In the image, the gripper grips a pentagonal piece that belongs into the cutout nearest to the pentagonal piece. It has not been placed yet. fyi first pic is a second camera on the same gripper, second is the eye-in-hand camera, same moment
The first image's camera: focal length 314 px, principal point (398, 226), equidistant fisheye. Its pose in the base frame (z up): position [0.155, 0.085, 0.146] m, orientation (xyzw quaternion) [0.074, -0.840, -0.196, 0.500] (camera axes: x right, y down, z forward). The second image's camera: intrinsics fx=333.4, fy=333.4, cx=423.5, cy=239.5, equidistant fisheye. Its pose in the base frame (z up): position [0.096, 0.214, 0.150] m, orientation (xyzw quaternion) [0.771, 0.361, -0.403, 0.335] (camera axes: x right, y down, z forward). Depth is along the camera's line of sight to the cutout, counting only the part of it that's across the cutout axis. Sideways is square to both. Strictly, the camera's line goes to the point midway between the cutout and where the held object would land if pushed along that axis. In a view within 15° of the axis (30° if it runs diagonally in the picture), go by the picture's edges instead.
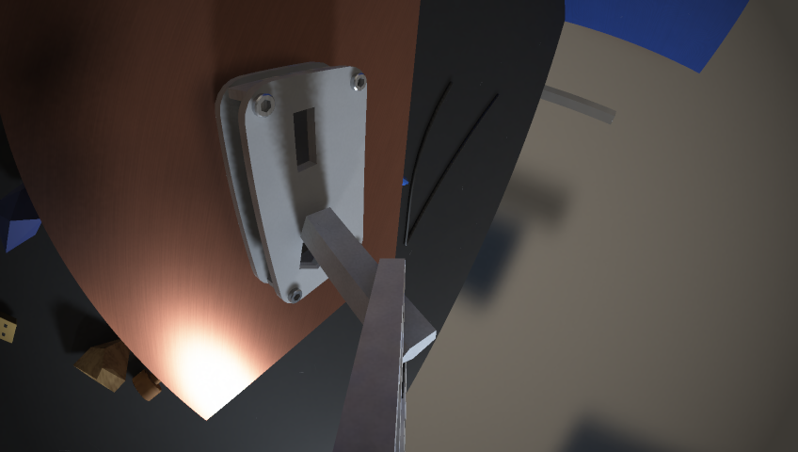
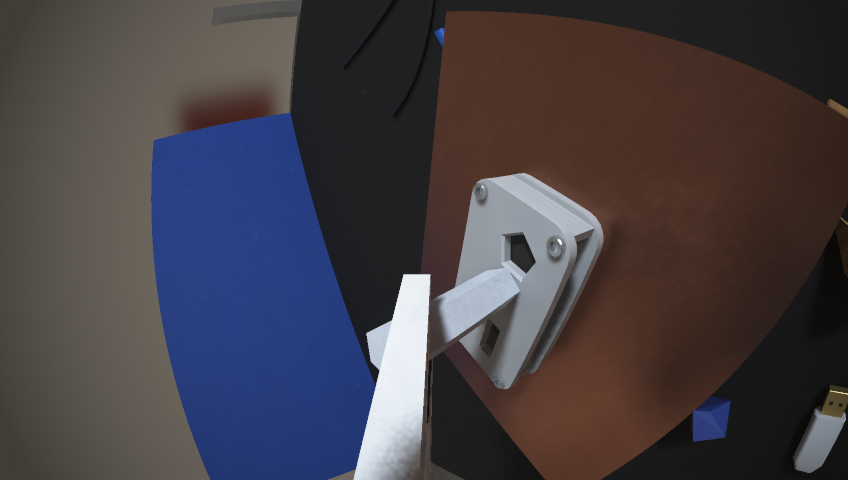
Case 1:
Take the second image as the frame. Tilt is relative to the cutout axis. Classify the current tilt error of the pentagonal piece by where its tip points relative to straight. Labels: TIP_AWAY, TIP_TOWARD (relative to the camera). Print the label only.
TIP_AWAY

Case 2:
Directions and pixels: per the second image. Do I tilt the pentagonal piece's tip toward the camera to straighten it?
Yes.

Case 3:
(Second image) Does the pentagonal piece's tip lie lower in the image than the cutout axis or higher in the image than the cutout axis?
lower

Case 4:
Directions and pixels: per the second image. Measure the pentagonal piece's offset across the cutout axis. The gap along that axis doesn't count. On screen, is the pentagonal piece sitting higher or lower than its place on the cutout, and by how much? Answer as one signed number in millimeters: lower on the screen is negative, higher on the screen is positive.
-8 mm

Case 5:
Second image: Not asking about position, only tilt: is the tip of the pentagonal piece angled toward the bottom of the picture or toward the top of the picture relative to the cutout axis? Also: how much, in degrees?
6.1° up

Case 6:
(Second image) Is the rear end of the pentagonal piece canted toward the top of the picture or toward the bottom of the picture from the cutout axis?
down

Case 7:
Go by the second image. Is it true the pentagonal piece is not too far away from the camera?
No

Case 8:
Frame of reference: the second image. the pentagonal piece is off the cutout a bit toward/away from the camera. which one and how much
away, 11 mm
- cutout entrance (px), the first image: (315, 251)
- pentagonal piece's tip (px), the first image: (318, 224)
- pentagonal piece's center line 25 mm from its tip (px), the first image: (358, 275)
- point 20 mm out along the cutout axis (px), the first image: (355, 276)
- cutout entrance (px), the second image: (516, 255)
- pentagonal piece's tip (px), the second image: (500, 285)
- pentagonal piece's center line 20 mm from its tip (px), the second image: (467, 307)
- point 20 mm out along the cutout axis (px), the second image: (468, 272)
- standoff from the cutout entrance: 2 mm
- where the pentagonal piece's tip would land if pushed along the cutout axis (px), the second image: (505, 283)
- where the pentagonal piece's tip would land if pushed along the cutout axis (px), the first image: (314, 221)
